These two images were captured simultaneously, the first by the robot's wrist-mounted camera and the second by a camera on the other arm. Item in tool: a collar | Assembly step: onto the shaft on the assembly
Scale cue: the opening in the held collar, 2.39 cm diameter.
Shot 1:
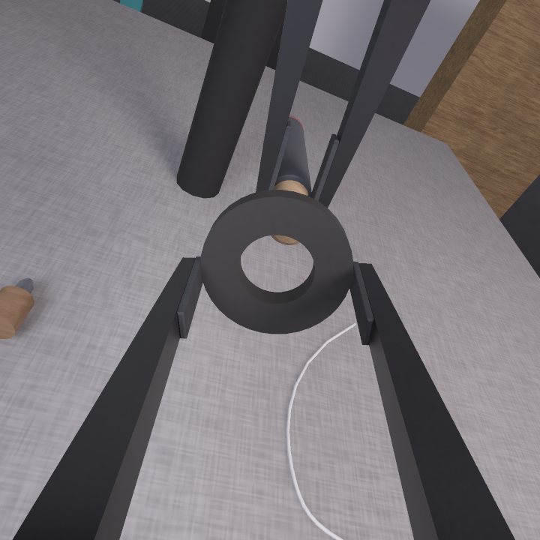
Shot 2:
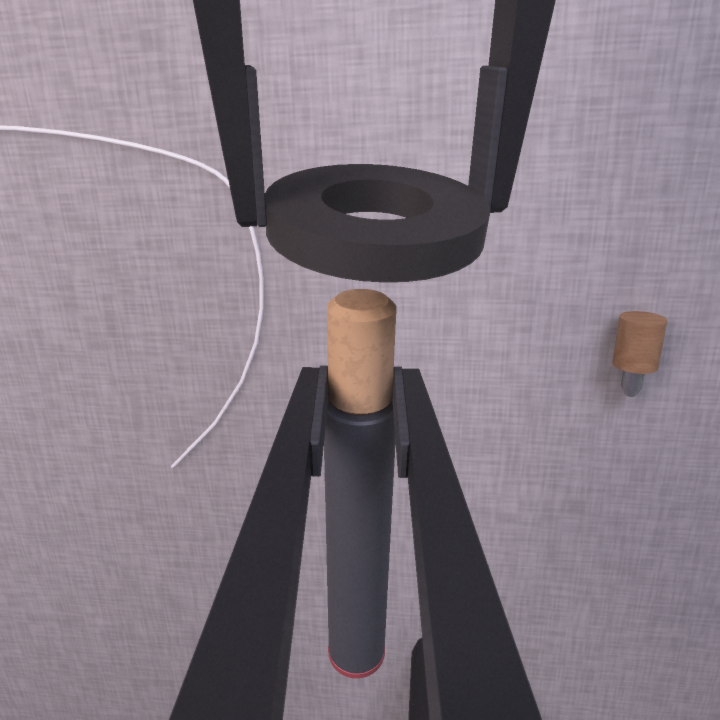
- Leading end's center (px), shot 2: [375, 232]

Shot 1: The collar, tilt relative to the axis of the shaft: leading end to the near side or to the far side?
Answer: Far side

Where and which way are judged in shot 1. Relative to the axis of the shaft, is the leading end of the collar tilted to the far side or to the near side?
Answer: Far side
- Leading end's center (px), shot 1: [277, 260]
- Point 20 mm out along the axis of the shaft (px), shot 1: [290, 257]
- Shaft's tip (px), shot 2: [361, 299]
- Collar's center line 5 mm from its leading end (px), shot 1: [276, 267]
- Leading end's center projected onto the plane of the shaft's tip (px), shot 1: [277, 240]
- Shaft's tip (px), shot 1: [289, 228]
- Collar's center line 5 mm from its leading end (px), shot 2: [376, 210]
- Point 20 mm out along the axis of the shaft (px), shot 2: [363, 209]

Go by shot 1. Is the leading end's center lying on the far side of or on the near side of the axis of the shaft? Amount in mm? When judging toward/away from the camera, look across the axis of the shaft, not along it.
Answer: 4.9 mm to the far side

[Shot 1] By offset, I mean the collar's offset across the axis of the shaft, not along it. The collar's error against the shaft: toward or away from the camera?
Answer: Away

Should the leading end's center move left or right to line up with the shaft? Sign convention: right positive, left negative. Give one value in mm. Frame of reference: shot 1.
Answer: 4.2

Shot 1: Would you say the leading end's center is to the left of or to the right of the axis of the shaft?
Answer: Left
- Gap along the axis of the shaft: 13.6 mm
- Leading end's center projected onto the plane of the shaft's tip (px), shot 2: [373, 289]
